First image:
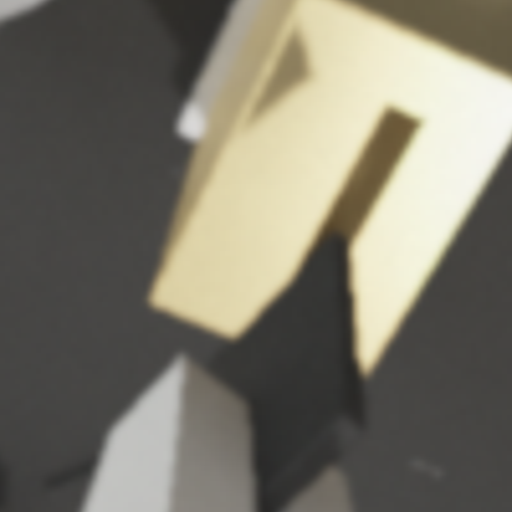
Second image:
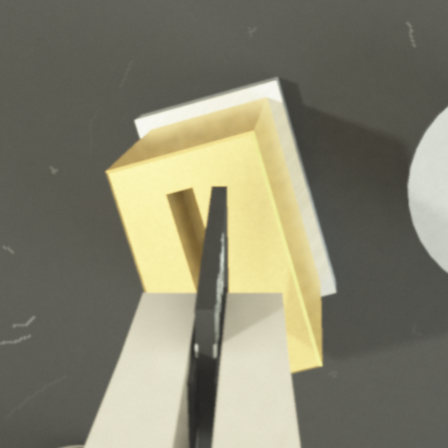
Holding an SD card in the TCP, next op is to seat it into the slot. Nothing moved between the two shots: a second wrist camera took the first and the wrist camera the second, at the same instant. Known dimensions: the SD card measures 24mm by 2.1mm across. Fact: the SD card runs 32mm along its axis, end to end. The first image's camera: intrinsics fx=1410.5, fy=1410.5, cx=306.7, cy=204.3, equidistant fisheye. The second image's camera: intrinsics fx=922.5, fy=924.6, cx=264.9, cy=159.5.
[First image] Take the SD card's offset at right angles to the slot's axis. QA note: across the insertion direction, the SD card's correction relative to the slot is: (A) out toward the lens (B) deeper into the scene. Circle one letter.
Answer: A

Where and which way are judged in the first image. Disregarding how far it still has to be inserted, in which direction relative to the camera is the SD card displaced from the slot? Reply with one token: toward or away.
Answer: away

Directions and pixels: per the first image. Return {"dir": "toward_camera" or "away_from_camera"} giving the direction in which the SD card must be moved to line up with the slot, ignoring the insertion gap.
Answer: {"dir": "toward_camera"}

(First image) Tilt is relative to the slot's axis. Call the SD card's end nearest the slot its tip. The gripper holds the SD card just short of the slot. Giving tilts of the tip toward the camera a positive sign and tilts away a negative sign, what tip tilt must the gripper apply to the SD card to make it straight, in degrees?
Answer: +10°

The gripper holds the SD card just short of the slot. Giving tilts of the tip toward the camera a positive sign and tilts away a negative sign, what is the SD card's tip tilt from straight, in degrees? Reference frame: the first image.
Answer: -10°

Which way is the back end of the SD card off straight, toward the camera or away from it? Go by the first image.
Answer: Toward the camera, by 10°.

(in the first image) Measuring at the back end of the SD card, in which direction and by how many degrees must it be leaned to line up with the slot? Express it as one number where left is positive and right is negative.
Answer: +3°

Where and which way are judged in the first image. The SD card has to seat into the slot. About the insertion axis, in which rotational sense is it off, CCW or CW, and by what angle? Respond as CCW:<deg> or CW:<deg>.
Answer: CW:16

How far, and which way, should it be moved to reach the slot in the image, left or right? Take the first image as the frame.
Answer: 7.1 mm right

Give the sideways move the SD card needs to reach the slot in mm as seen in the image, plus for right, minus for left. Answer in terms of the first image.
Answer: +7.1 mm

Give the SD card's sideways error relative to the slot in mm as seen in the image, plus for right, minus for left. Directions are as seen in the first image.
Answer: -7.1 mm
